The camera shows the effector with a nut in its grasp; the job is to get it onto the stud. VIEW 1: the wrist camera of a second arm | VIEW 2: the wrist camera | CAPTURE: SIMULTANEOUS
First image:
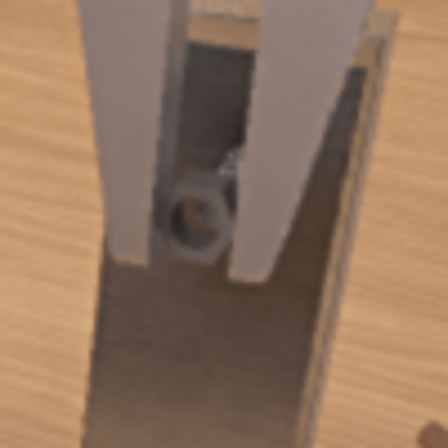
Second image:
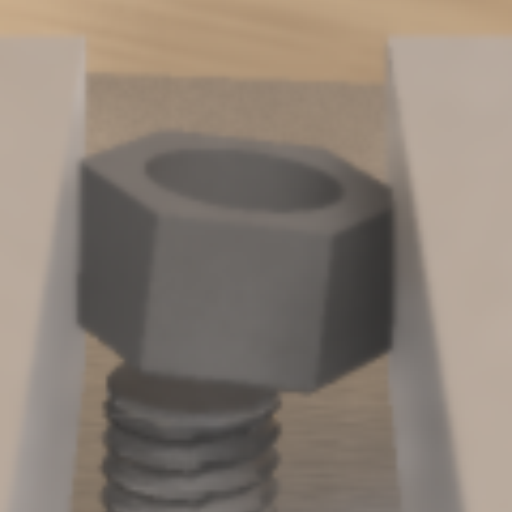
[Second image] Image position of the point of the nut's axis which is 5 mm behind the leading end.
[239, 220]
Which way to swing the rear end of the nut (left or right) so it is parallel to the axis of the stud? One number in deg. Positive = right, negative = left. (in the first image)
+5
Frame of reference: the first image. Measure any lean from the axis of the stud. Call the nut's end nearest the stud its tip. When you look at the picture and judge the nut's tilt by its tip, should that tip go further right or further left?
The tip should go further left.
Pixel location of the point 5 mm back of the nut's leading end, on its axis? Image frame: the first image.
[198, 220]
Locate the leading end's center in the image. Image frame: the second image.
[226, 335]
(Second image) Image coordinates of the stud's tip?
[193, 380]
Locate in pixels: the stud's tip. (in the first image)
[218, 207]
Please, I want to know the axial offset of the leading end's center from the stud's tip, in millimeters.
2.0
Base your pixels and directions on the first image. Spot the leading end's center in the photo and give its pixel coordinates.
[207, 209]
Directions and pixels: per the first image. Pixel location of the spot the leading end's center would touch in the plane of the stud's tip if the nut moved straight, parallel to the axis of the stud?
[210, 205]
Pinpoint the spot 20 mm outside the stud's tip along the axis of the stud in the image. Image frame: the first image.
[190, 248]
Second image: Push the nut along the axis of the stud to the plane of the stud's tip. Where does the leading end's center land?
[225, 382]
